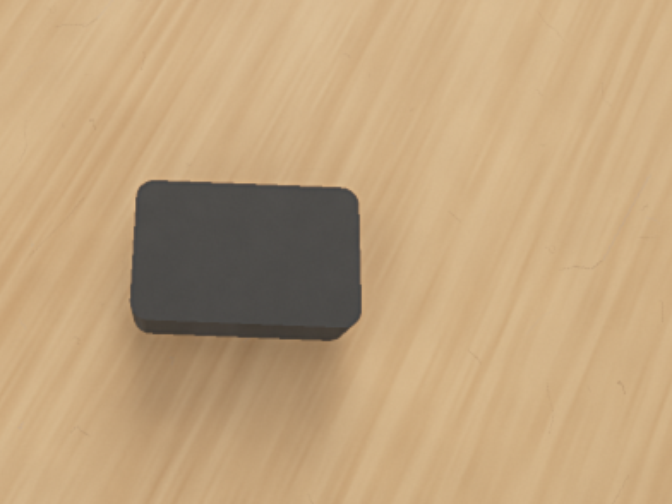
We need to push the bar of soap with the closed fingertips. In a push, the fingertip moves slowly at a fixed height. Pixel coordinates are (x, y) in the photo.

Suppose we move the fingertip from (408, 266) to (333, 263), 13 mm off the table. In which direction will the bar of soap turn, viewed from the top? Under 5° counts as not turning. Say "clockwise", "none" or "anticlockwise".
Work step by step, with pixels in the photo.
In the photo, it goes mostly left.
The center of mass is at (243, 261).
The push's line passes through the center of mass.
Pushing left, through the center of mass, slides it with almost no turn.
Answer: none
